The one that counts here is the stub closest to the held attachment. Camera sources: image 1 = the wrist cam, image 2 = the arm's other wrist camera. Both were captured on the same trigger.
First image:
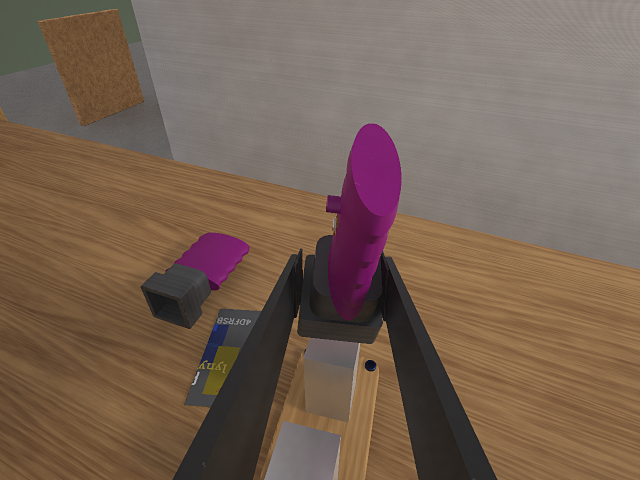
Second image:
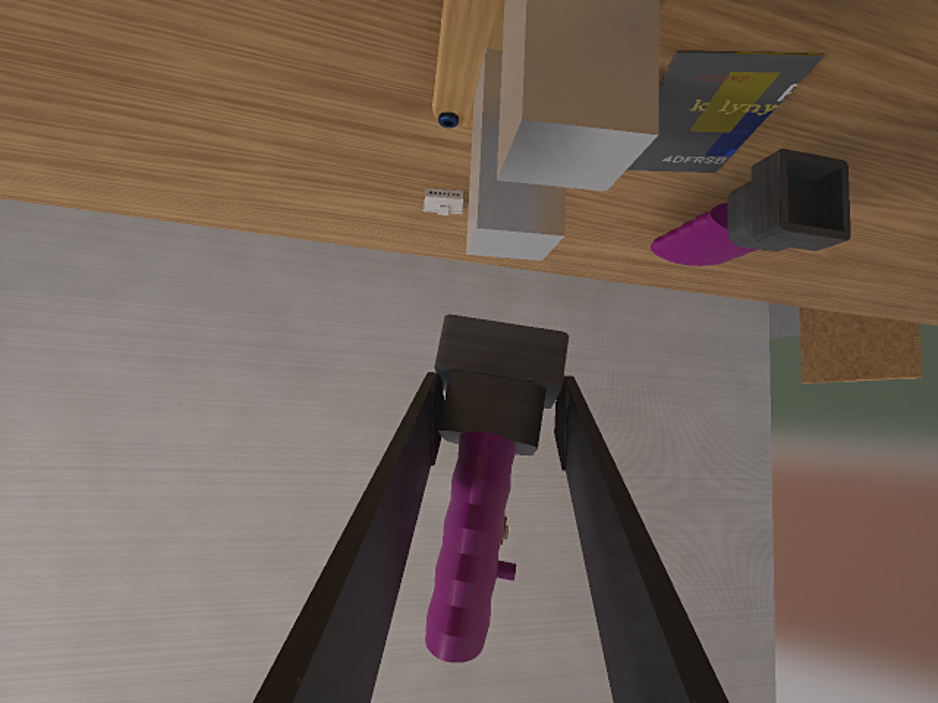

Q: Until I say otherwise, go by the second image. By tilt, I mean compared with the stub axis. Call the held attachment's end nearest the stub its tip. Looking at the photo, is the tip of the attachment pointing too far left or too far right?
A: It's pointing too far right.

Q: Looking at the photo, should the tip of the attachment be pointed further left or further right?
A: It should be pointed further left.

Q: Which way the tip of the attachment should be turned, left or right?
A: It should be turned to the left.

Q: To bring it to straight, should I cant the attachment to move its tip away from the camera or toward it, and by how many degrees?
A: Tip toward the camera, 9.1°

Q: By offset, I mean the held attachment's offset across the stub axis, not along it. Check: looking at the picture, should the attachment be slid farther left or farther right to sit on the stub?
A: Farther right

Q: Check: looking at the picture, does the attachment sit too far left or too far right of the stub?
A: Too far left

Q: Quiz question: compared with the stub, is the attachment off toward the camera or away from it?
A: Toward it

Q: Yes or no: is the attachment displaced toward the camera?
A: Yes
